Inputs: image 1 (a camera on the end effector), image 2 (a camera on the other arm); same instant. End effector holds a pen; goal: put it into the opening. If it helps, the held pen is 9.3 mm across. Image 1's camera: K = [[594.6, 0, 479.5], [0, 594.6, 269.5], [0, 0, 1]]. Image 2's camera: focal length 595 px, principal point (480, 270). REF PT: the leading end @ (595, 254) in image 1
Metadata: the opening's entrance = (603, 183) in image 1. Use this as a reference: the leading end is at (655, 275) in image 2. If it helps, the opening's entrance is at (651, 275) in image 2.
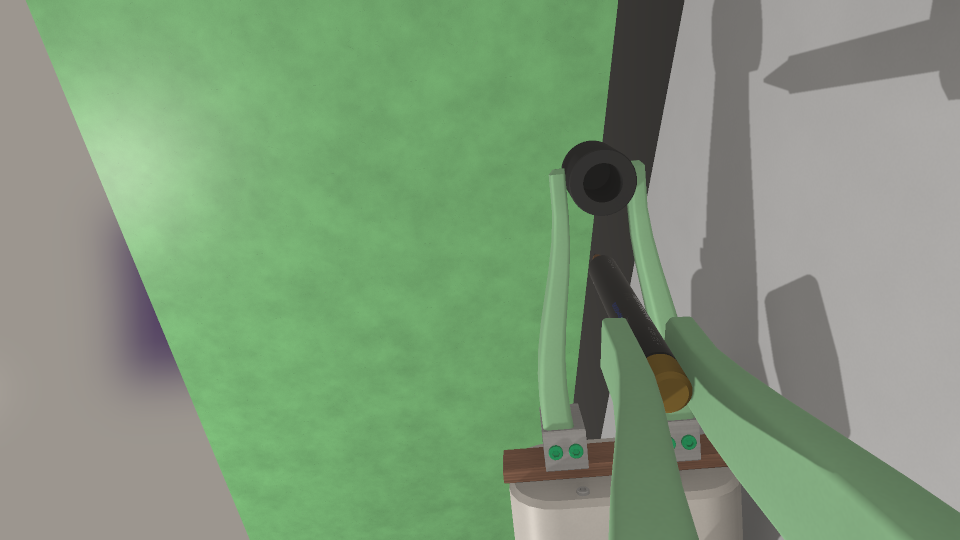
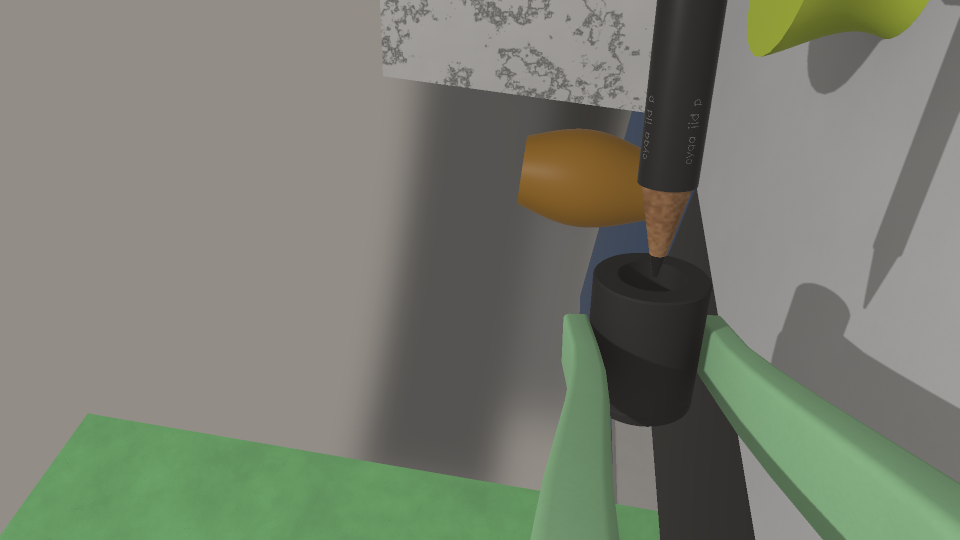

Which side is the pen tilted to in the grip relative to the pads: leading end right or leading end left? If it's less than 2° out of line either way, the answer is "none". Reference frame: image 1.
none
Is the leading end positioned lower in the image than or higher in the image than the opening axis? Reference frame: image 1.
lower
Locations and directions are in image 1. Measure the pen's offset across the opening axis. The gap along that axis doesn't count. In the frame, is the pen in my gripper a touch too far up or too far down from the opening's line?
down
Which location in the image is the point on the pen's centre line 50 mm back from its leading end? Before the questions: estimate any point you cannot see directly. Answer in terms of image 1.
(622, 305)
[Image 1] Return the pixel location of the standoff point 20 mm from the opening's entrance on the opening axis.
(612, 193)
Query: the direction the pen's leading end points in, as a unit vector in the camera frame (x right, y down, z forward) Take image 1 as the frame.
[0.04, -0.30, 0.95]
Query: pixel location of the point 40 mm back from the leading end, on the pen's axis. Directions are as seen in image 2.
(689, 19)
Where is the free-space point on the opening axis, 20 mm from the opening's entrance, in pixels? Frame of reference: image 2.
(663, 185)
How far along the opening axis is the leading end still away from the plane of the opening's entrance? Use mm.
11.5 mm
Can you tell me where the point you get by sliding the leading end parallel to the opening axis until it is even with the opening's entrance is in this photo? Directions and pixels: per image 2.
(647, 333)
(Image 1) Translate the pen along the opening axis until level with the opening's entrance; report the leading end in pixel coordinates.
(590, 246)
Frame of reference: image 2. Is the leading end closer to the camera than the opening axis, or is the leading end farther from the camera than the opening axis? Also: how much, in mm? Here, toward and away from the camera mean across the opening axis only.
closer, 23.8 mm
